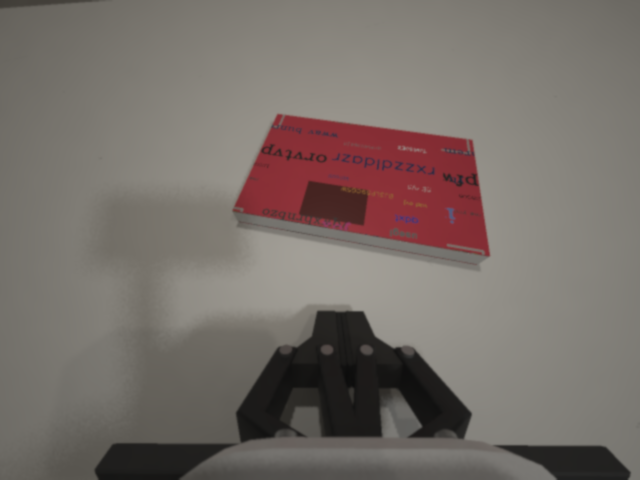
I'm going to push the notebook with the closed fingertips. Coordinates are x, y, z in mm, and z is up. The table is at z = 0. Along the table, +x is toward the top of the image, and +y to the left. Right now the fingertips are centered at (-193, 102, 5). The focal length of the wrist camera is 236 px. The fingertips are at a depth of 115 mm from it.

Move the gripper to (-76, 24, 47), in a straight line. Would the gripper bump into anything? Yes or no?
No

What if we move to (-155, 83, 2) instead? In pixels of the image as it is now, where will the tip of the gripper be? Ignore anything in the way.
(371, 253)

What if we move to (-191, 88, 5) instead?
(369, 317)
